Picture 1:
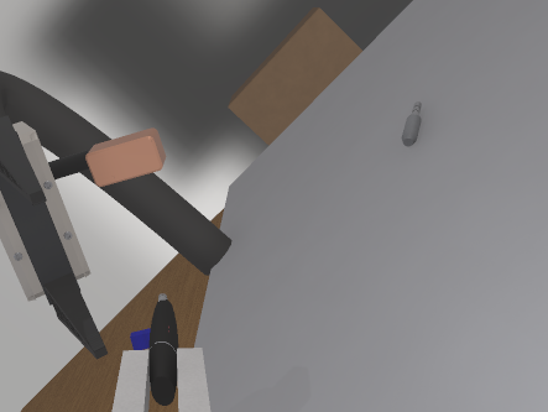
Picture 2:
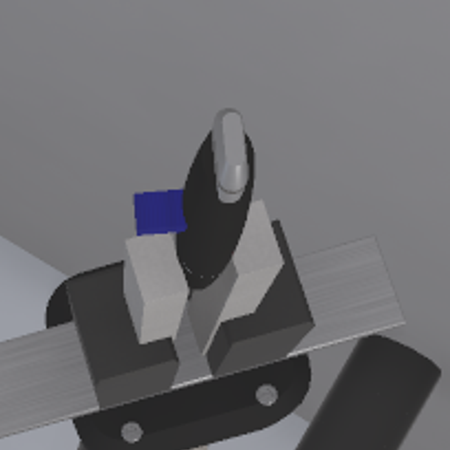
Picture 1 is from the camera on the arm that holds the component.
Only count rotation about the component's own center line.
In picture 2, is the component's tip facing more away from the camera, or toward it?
toward
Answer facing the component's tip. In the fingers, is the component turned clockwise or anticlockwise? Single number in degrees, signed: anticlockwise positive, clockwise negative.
-12
